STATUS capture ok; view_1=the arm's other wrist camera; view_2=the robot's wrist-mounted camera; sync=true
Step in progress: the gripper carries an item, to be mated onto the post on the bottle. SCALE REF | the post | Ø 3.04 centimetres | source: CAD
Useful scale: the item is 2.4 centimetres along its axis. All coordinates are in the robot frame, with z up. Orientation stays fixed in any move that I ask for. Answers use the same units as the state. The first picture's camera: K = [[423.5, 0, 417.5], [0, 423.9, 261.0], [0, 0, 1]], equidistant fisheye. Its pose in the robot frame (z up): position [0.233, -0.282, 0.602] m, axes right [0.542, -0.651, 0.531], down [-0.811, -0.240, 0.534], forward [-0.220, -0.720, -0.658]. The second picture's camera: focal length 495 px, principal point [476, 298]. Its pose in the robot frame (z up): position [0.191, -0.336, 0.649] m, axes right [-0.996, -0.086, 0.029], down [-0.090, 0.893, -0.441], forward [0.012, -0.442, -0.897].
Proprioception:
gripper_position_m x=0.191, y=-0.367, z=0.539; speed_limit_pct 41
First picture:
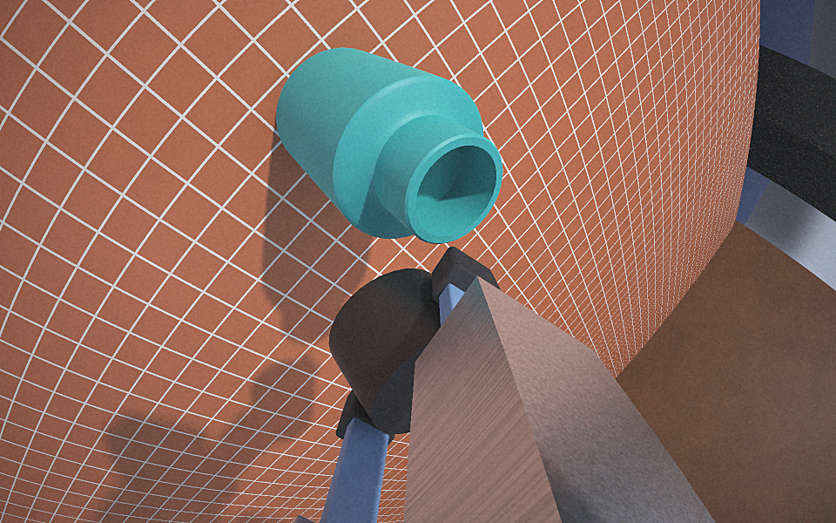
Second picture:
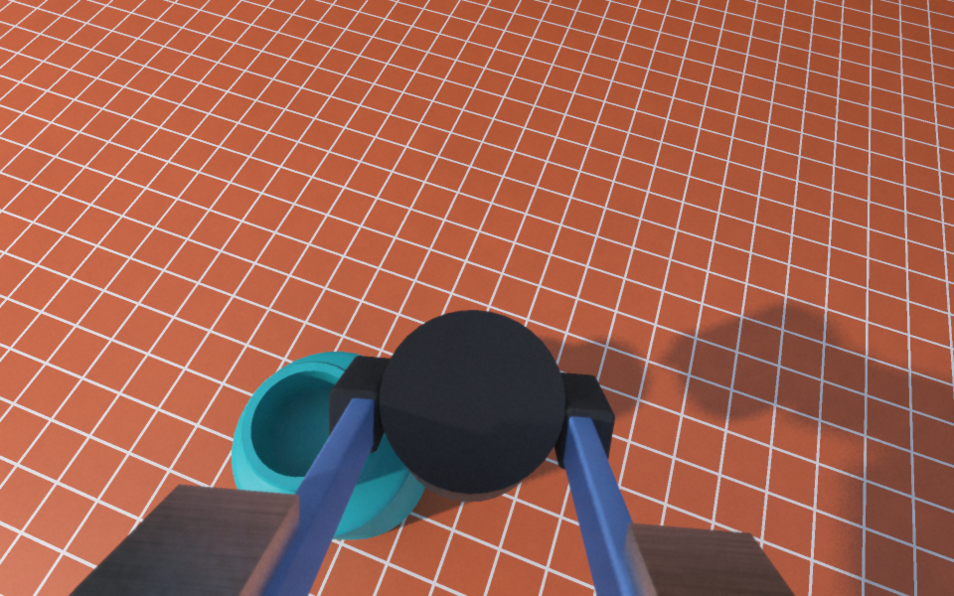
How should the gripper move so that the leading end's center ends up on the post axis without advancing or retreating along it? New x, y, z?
x=0.230, y=-0.364, z=0.539
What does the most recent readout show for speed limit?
41%
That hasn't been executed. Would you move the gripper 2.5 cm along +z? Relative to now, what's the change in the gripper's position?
x=0.000, y=0.000, z=0.025
